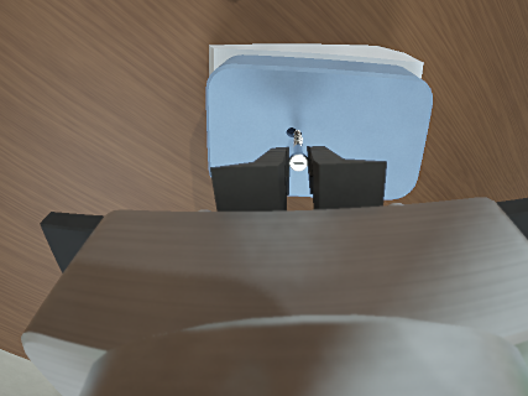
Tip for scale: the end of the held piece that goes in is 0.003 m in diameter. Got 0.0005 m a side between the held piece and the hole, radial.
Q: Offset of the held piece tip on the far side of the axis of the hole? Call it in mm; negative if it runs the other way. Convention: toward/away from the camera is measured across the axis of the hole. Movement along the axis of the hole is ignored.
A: -0.7
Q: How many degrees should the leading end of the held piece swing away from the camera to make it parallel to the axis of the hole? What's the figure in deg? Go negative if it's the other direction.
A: 1
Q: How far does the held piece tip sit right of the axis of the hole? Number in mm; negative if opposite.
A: 2.3
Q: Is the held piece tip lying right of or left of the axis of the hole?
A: right
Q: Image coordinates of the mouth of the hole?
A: [291, 132]
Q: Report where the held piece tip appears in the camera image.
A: [297, 133]
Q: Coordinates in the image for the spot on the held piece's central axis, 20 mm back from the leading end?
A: [298, 157]
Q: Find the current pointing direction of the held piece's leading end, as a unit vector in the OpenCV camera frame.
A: [-0.01, -0.36, 0.93]
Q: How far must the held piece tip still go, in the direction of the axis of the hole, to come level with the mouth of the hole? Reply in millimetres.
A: 2.7 mm
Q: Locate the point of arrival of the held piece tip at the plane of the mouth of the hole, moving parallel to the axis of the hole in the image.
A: [297, 131]
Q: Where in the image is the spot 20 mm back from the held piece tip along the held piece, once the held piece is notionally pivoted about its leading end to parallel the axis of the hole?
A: [297, 156]
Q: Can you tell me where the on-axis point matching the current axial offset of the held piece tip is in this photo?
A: [291, 135]
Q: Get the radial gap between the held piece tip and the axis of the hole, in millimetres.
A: 2.4 mm
